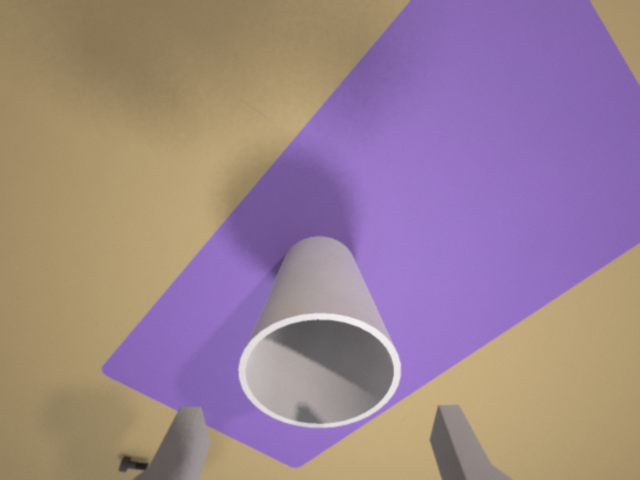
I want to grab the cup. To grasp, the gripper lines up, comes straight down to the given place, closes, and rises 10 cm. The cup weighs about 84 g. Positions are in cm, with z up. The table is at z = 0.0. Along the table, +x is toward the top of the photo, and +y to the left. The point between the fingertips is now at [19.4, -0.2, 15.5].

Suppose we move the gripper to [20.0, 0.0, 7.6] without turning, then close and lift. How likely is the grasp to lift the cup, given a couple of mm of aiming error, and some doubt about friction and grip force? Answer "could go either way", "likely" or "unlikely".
could go either way

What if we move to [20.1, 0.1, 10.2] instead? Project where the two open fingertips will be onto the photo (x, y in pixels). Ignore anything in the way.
[232, 312] and [396, 311]

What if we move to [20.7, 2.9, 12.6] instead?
[148, 339] and [342, 337]

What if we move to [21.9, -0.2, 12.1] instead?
[221, 308] and [416, 306]

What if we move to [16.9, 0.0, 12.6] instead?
[230, 399] and [401, 398]
